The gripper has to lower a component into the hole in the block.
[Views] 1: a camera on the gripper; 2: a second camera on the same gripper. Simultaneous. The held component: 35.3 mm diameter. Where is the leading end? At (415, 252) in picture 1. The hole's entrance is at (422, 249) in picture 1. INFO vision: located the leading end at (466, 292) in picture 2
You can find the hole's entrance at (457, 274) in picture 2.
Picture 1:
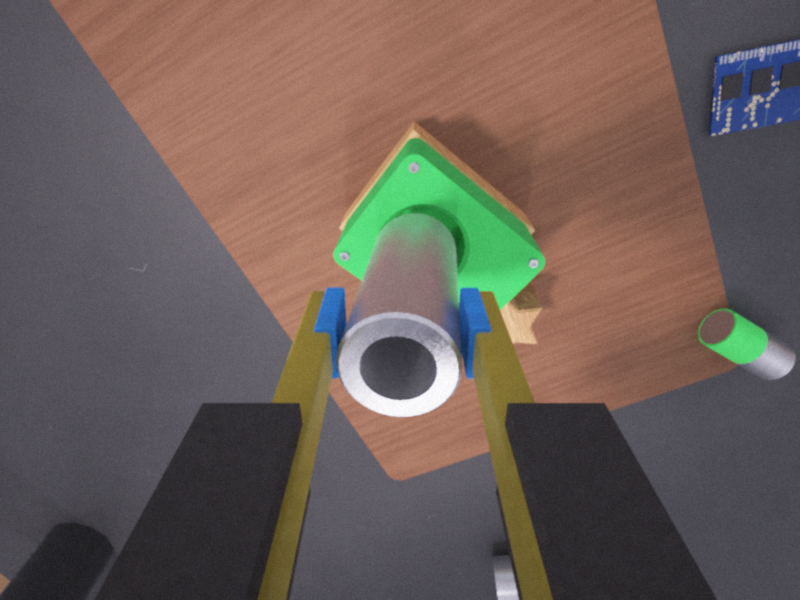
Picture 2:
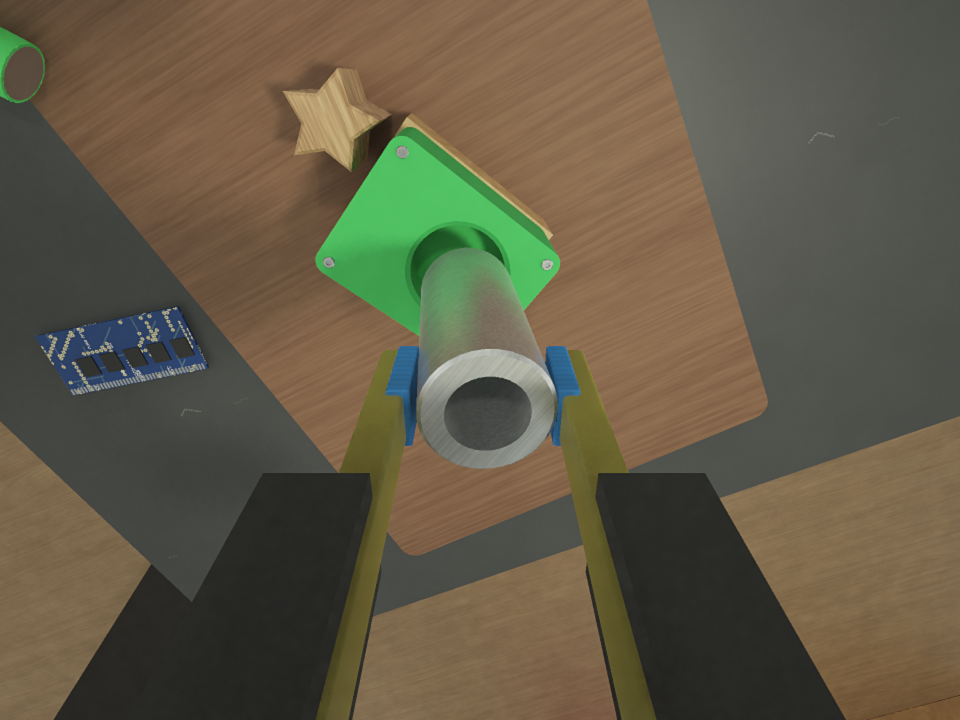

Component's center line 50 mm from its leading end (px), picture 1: (407, 307)
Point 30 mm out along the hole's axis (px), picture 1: (422, 277)
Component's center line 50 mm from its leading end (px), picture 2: (476, 349)
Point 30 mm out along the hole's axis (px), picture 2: (458, 301)
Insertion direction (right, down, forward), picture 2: [-0.04, -0.46, 0.88]
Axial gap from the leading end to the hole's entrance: 12.2 mm
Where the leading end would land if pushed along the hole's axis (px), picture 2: (466, 281)
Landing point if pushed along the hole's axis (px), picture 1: (415, 242)
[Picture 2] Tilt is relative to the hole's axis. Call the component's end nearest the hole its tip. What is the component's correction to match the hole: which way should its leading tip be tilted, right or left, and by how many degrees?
Right, 2 degrees
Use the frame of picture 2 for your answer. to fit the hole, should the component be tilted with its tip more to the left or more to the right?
right
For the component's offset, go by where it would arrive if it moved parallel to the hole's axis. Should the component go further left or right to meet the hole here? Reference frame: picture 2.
left
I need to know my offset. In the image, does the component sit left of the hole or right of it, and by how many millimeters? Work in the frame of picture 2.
Right of it, 3.3 mm
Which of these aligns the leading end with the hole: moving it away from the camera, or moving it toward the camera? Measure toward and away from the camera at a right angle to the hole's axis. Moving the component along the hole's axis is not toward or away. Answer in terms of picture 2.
Toward
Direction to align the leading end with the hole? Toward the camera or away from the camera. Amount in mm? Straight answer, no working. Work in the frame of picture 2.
Toward, 3.4 mm
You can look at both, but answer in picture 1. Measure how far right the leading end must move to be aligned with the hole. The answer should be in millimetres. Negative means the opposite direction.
3.3
